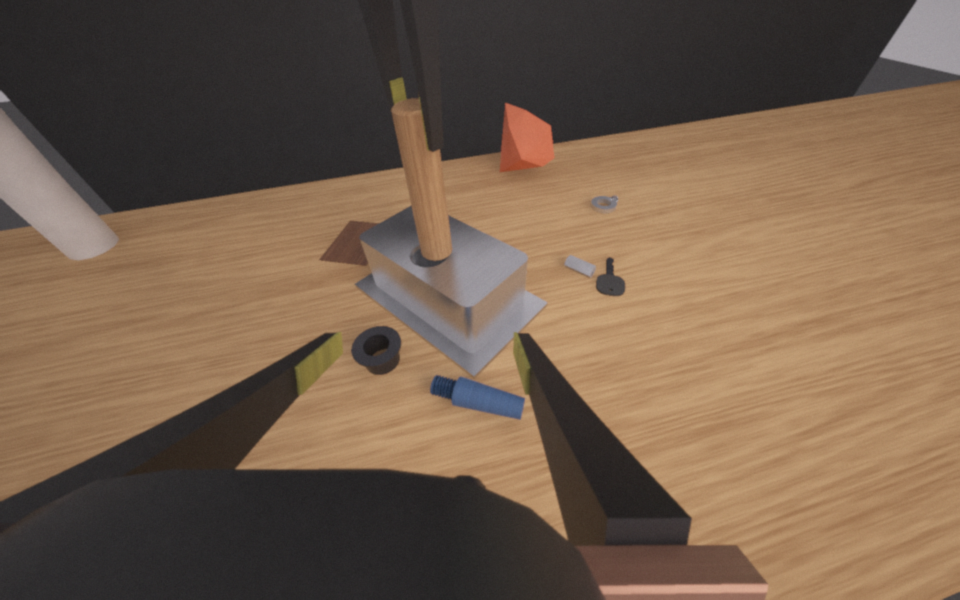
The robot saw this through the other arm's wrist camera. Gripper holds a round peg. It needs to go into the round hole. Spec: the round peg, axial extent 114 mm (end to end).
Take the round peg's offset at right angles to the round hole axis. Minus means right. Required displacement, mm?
6.7 mm
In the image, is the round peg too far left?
No
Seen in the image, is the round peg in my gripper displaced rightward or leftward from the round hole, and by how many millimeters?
Rightward, 6.7 mm
